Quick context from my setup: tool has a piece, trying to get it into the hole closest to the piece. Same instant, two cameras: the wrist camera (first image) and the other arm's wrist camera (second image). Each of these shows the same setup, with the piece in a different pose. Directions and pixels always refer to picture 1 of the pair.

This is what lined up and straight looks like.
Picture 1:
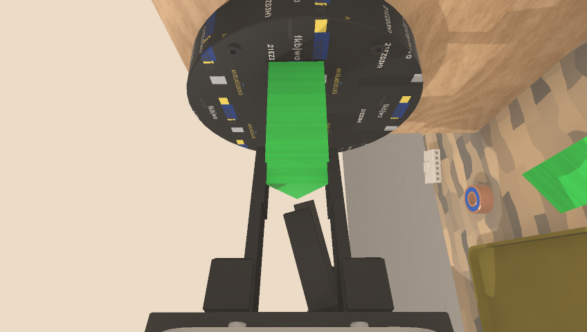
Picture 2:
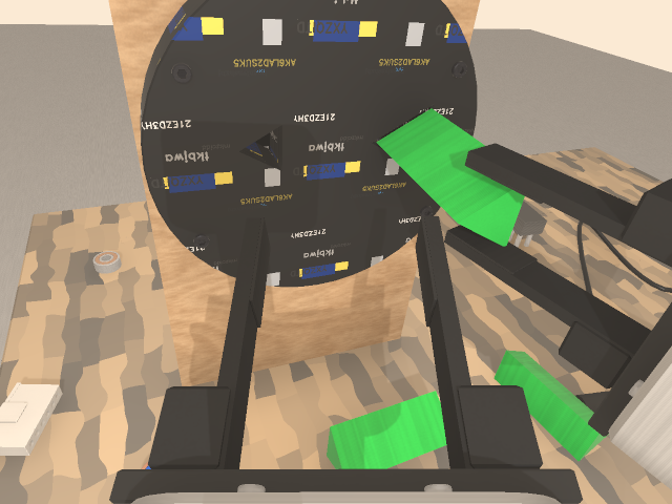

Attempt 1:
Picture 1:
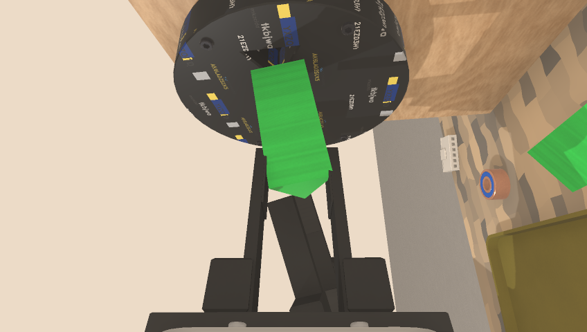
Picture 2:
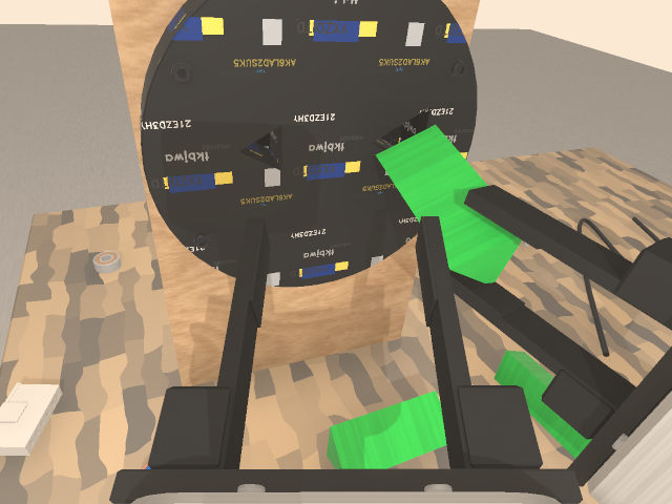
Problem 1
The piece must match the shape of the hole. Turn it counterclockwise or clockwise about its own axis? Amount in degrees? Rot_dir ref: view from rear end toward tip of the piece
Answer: counterclockwise, 2.2°
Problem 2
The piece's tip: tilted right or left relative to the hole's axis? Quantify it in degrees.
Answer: left, 9.9°
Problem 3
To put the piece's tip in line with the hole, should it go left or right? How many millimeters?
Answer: left, 3.7 mm
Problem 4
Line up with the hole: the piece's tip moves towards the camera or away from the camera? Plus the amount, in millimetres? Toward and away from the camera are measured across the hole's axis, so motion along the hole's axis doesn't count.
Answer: towards, 2.5 mm
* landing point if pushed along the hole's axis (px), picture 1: (279, 64)
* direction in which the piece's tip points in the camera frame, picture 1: [-0.18, -0.90, 0.40]

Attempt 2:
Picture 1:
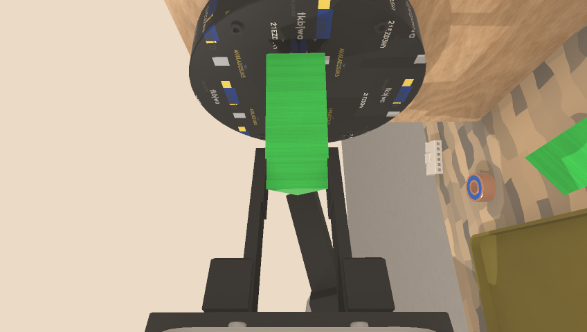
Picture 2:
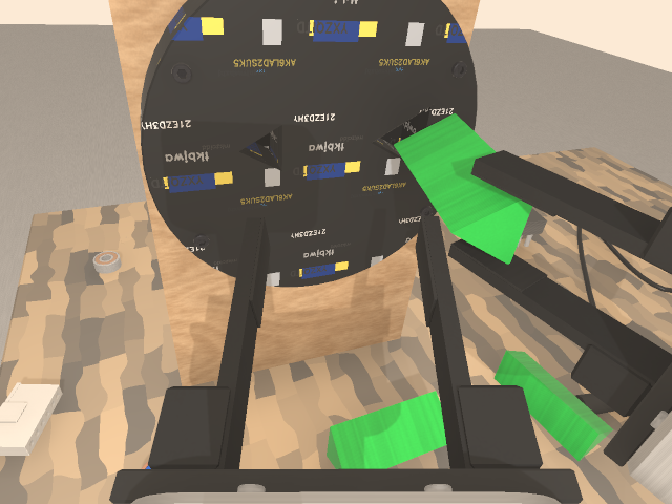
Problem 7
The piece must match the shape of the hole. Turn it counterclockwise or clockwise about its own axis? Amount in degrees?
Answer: 0.0°
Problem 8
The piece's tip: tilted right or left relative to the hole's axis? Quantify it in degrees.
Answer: left, 0.3°
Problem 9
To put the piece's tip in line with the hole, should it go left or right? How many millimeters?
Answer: right, 1.9 mm
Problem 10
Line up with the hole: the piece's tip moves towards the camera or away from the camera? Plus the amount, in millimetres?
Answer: away, 4.2 mm
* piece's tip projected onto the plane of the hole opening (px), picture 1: (295, 46)
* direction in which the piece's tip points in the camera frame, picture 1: [-0.01, -0.98, 0.22]

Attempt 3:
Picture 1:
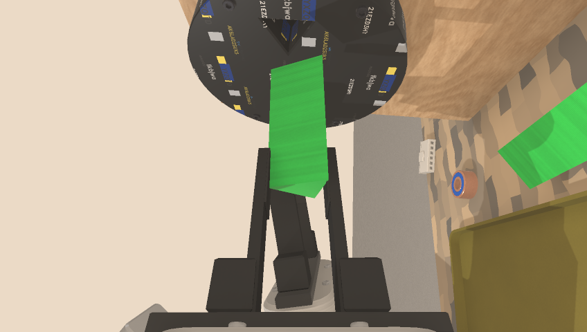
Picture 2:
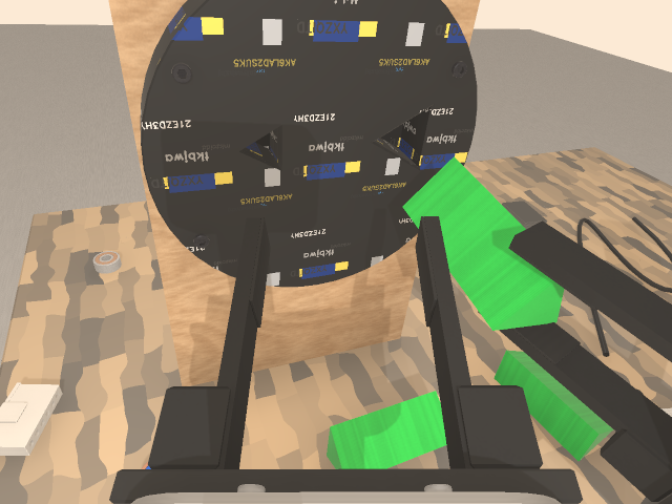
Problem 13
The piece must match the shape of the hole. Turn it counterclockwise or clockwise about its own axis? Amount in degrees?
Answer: clockwise, 21.3°
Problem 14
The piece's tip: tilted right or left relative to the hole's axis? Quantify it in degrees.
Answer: left, 5.5°
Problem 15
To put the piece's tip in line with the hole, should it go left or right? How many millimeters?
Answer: left, 10.6 mm
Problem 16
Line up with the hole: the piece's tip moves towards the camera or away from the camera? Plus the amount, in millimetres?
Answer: away, 2.0 mm
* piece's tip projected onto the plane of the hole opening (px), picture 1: (305, 32)
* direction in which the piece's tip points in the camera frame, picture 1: [0.00, -0.93, 0.38]

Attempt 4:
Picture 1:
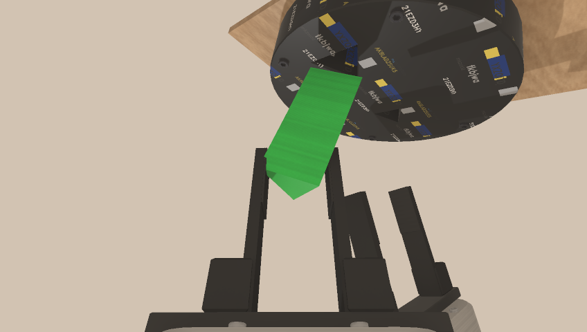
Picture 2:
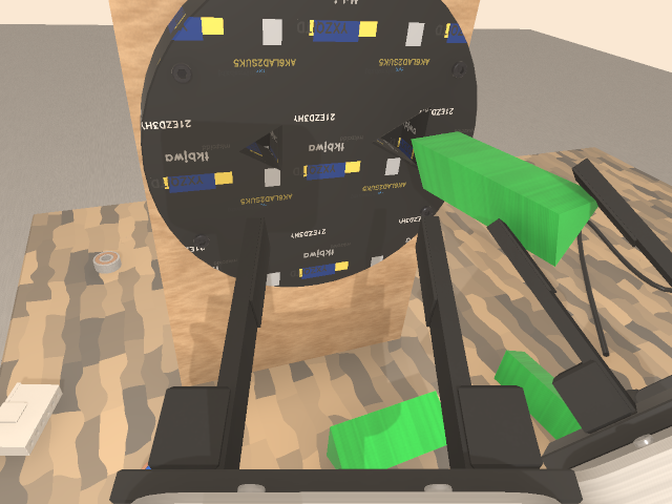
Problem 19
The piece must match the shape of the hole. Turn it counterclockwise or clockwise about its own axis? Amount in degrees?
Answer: counterclockwise, 32.5°
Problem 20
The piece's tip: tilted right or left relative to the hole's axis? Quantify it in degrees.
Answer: right, 10.6°
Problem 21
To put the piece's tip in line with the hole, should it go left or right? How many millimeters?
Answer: right, 1.8 mm
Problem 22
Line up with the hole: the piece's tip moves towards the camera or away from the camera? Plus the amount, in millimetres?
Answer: away, 2.2 mm
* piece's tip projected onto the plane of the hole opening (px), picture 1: (339, 60)
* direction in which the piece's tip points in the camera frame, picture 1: [0.37, -0.82, 0.44]

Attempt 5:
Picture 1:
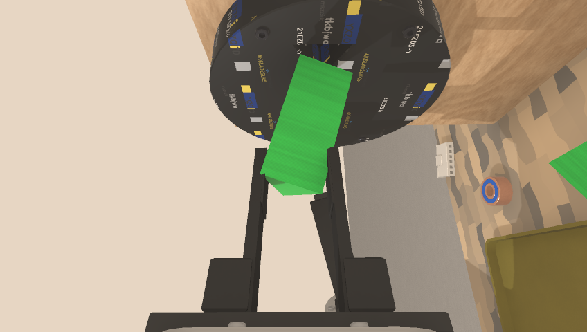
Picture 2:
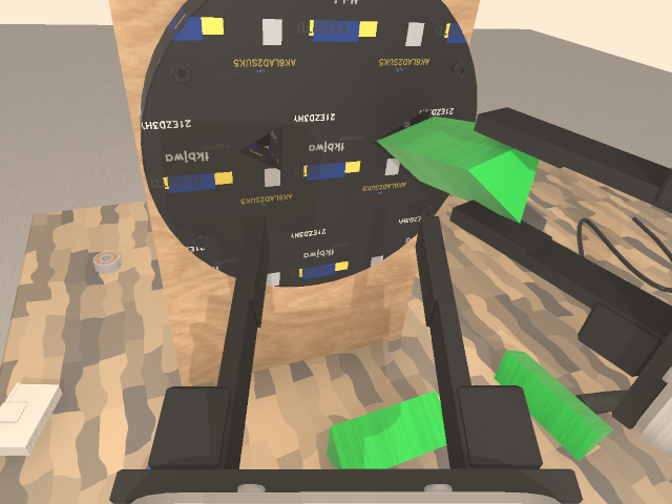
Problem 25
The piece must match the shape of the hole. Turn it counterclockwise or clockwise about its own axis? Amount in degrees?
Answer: counterclockwise, 11.4°
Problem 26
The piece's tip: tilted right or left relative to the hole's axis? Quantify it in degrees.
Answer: right, 15.9°
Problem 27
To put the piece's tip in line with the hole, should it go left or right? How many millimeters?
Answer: right, 0.7 mm
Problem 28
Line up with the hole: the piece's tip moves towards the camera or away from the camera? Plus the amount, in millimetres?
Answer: towards, 3.2 mm
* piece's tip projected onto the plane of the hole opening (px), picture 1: (321, 61)
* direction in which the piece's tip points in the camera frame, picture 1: [0.27, -0.90, 0.33]
